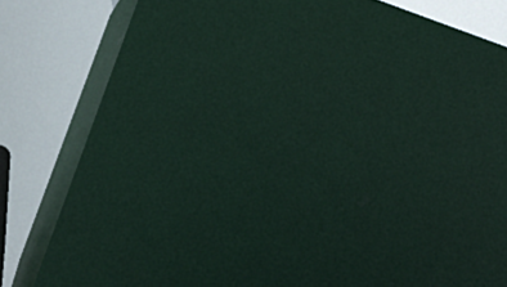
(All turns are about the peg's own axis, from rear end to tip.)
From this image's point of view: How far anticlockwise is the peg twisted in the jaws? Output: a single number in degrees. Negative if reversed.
-17
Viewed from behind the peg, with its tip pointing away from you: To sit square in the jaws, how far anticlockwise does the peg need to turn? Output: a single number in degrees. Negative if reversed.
17
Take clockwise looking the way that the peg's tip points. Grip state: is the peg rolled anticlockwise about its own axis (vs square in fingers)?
No
